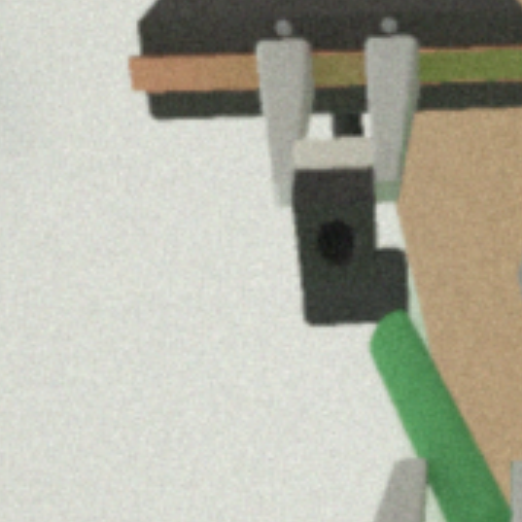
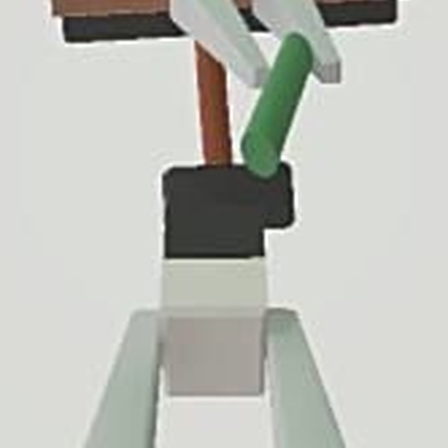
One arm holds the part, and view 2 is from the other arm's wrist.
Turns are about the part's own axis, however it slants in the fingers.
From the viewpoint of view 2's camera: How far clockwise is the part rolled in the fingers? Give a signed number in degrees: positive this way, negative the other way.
-21
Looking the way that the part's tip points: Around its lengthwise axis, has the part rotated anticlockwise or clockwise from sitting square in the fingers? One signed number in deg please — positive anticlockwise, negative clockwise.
-21
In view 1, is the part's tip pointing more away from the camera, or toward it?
away
